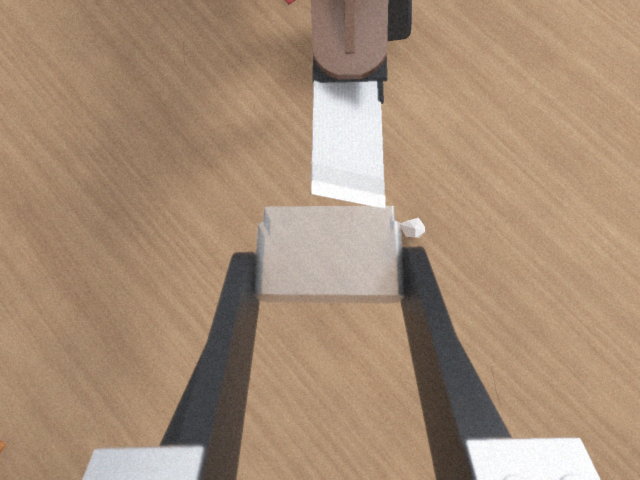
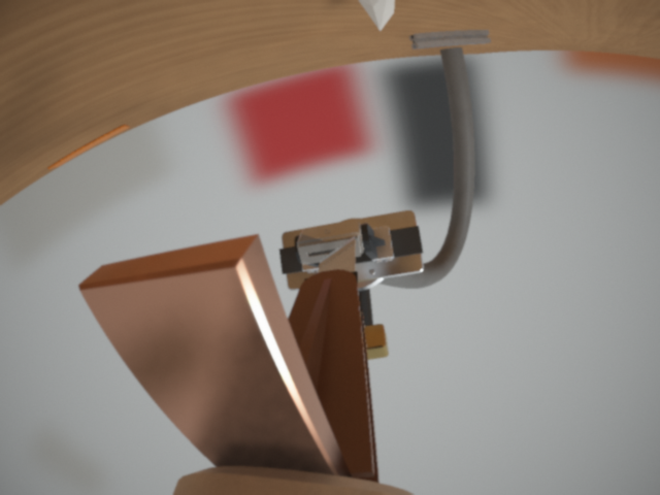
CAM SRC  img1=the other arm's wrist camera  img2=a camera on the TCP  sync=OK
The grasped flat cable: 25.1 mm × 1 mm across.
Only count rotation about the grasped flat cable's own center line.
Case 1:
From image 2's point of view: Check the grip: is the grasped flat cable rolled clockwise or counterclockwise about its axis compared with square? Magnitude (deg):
27.6 degrees counterclockwise

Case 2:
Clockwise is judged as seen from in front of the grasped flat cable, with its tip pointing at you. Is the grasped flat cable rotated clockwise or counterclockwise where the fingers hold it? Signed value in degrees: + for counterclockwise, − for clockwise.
-27.6

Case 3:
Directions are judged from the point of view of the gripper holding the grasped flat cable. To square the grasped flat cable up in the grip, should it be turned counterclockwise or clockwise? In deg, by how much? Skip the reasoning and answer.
27.6 degrees clockwise
